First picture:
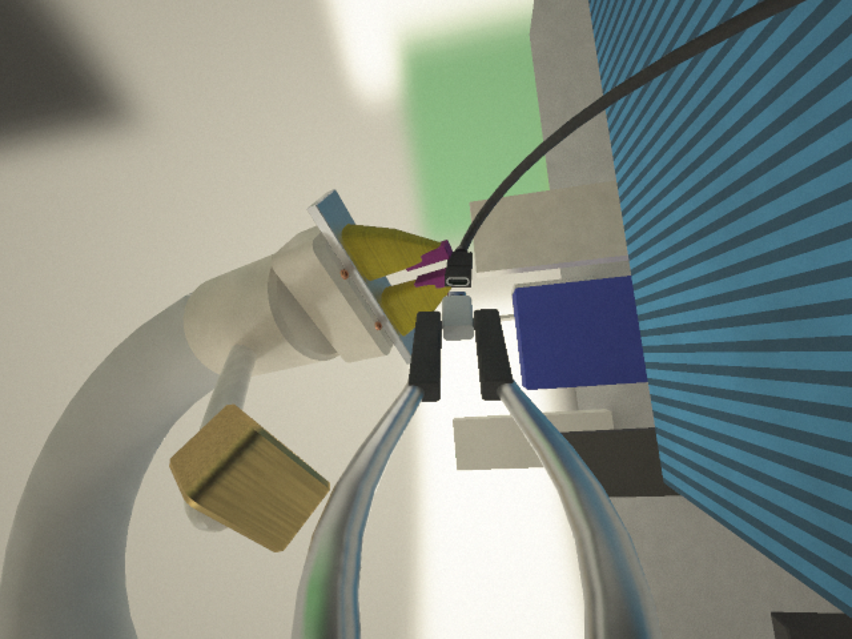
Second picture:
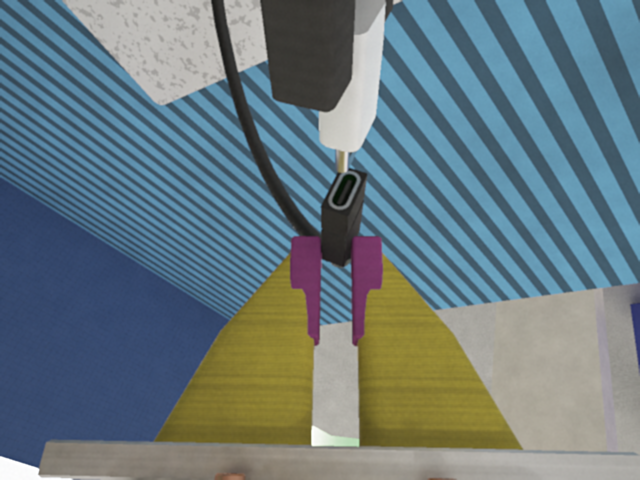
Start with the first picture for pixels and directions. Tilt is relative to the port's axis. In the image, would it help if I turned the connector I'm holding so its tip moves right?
Yes
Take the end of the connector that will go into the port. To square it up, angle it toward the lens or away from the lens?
Toward the lens
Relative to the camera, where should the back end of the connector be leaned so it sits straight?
Away from the camera
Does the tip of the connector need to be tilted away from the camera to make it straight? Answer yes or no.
no
